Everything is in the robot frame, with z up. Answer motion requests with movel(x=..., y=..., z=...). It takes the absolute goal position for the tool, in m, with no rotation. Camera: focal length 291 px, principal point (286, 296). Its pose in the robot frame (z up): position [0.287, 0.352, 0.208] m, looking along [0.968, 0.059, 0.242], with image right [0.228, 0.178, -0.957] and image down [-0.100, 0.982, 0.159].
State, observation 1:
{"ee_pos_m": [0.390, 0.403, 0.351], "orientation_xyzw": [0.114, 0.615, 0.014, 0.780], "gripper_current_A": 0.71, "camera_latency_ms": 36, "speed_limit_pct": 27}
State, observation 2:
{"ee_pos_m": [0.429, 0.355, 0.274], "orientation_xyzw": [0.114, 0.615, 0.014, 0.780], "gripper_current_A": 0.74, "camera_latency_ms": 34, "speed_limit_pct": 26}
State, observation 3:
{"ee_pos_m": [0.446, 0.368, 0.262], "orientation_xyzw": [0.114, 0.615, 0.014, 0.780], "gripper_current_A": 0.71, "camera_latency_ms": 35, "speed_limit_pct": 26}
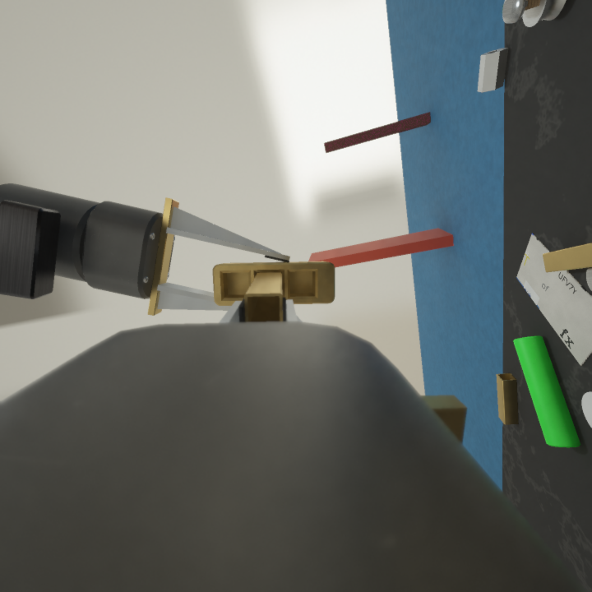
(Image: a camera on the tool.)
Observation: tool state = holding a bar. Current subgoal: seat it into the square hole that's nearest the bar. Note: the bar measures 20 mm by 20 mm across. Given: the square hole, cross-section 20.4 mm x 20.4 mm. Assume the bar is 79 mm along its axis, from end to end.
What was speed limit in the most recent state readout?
26%
